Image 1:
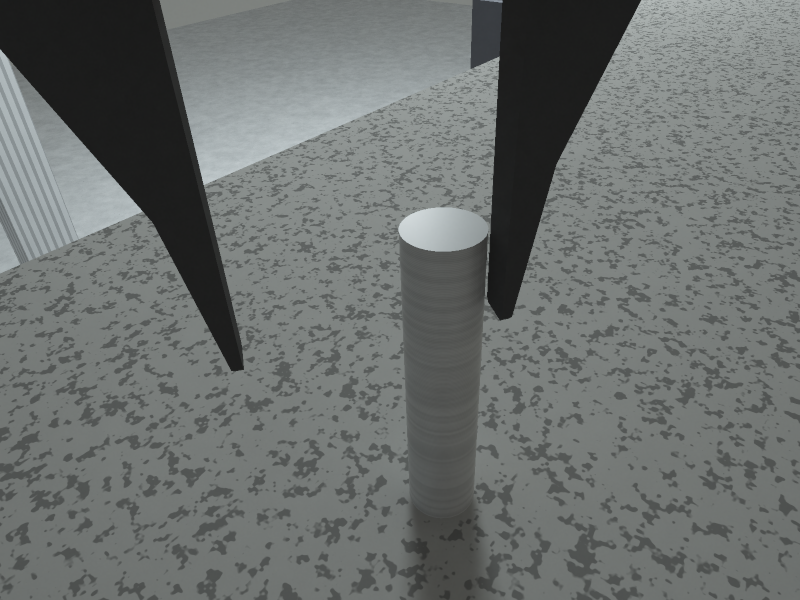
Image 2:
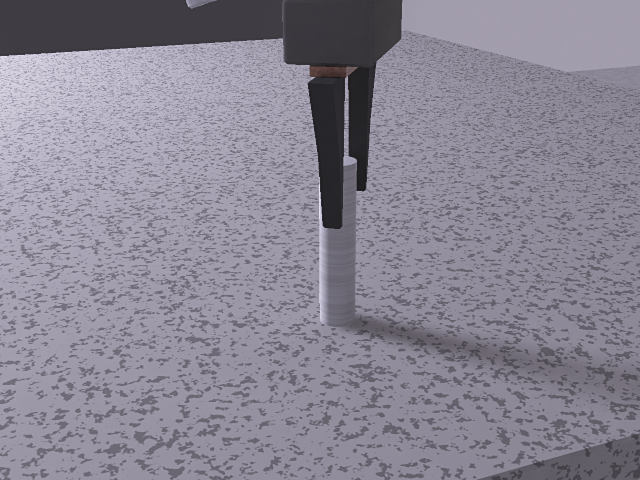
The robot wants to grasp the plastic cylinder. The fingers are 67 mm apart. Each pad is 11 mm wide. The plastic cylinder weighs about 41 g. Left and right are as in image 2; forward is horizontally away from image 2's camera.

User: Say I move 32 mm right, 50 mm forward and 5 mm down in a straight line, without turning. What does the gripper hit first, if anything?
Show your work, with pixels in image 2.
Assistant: Path of the gripper's tip: (345, 207) to (392, 190)
Height above the table: 86 mm to 80 mm
Nothing is in the way.
Answer: Nothing
